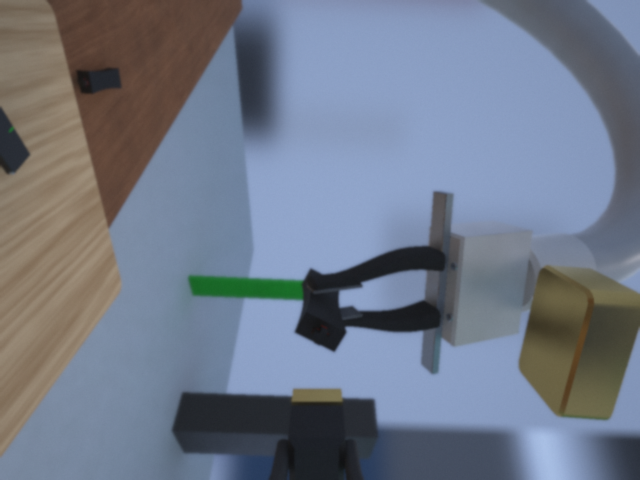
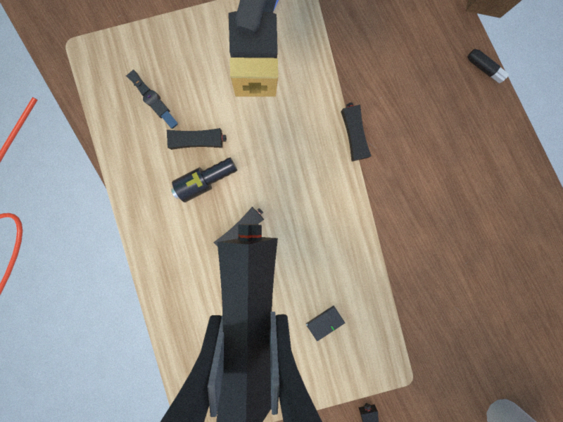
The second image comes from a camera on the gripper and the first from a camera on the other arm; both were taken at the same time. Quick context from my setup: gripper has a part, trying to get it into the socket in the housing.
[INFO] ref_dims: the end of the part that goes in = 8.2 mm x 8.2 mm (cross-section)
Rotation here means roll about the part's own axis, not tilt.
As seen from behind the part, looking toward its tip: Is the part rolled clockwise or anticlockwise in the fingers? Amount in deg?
anticlockwise, 28°

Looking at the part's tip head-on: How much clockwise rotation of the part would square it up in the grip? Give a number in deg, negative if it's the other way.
-28

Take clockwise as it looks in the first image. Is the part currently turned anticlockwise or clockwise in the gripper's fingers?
clockwise
